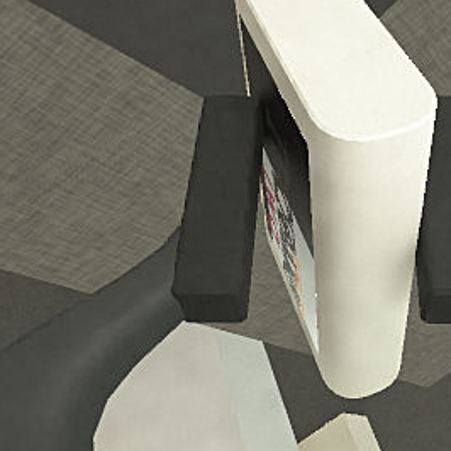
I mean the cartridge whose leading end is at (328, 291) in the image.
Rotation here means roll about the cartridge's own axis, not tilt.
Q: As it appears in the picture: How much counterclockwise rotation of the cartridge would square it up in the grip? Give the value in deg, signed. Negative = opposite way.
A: -21.8

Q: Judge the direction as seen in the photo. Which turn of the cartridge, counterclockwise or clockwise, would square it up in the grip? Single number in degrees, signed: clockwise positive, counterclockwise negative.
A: 21.8

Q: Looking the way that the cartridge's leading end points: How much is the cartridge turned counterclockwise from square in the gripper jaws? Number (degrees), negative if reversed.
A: 21.8

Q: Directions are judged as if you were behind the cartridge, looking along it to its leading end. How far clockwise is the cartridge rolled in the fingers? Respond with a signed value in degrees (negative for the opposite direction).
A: -21.8
